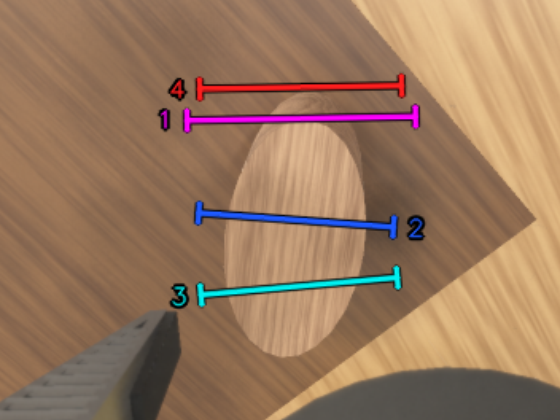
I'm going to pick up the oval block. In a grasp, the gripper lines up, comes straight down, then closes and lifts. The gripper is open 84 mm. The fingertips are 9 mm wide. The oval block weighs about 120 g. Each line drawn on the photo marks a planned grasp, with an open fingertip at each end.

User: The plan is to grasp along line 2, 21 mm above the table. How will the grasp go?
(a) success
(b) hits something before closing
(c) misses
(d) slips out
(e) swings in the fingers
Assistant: a
